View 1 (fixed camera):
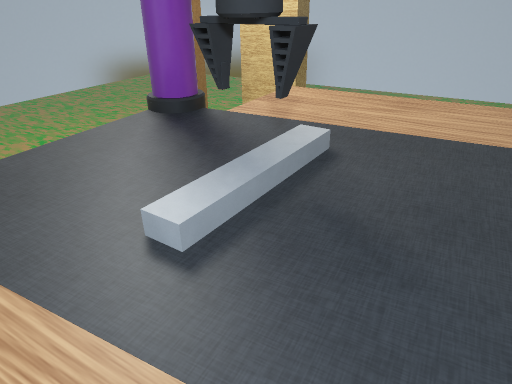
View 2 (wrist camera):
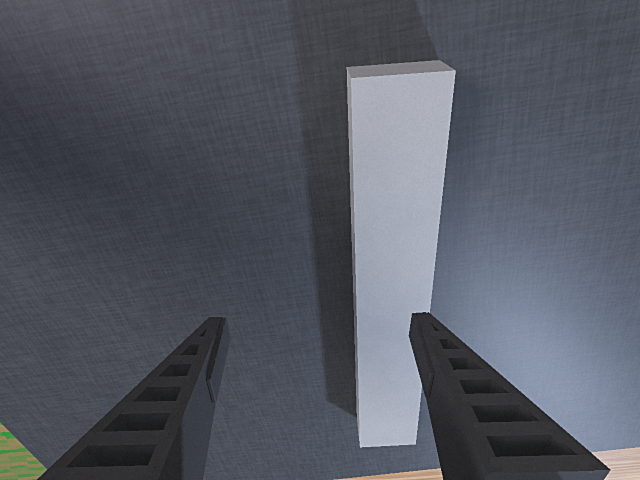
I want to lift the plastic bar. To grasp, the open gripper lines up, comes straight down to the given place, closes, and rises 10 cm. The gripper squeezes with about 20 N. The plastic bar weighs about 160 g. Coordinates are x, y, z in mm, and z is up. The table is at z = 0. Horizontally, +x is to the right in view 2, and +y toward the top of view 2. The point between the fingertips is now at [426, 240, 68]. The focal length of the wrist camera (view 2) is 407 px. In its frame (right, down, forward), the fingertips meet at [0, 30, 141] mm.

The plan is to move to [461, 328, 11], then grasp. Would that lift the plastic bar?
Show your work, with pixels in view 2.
Open fingertips: [326, 26] and [506, 23]
Their height above the table: 11 mm
Way in: clear.
Between the pads: nothing. They close 8 mm to the side of it.
Answer: No

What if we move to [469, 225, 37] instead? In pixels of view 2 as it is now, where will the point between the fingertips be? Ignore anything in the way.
[417, 298]

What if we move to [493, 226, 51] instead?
[484, 318]

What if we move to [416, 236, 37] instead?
[295, 279]

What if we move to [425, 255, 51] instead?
[316, 262]

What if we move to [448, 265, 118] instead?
[427, 408]

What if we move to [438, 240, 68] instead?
[354, 325]
